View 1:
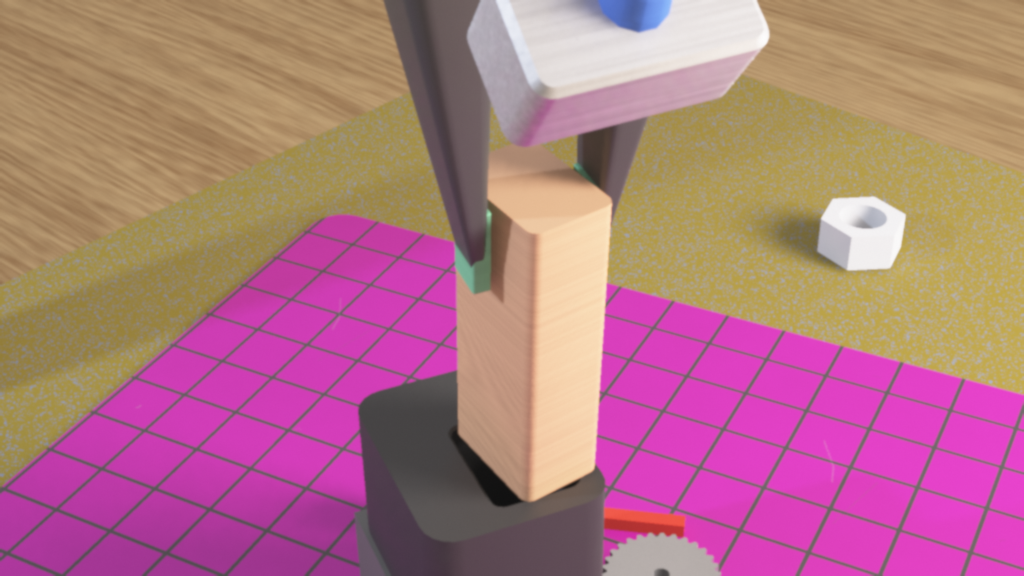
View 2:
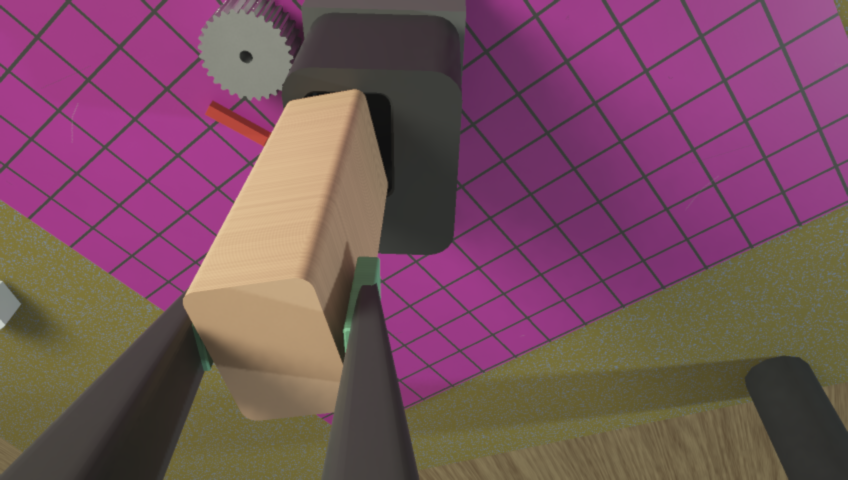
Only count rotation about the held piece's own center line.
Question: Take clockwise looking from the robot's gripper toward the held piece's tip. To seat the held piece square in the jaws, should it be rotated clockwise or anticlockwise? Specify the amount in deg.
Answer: 12 degrees clockwise

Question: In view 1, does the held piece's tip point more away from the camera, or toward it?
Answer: Away
